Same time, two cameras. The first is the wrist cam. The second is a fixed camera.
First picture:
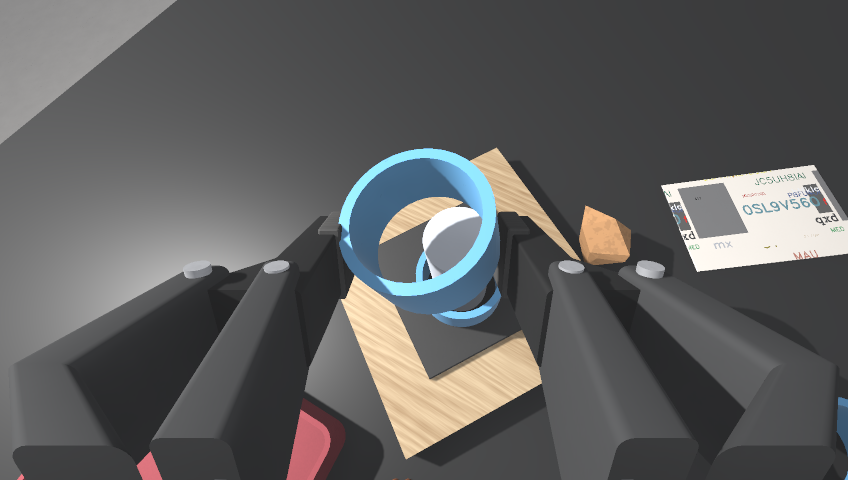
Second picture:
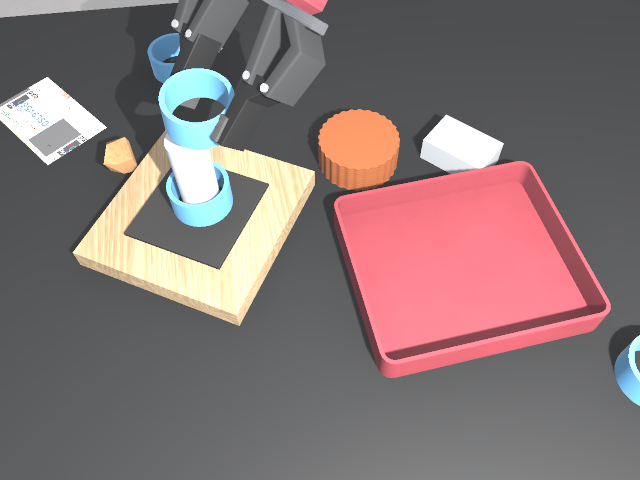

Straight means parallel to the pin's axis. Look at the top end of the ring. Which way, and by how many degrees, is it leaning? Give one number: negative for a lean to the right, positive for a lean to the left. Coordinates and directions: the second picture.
-3°
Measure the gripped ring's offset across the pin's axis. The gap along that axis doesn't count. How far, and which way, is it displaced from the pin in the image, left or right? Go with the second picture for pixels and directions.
11.6 mm right
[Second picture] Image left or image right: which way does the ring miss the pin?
Image right
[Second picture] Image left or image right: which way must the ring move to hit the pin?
Image left
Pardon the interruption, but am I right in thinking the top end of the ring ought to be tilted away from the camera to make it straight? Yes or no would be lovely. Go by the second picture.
Yes
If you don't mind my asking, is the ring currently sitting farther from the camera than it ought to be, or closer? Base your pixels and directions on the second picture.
closer
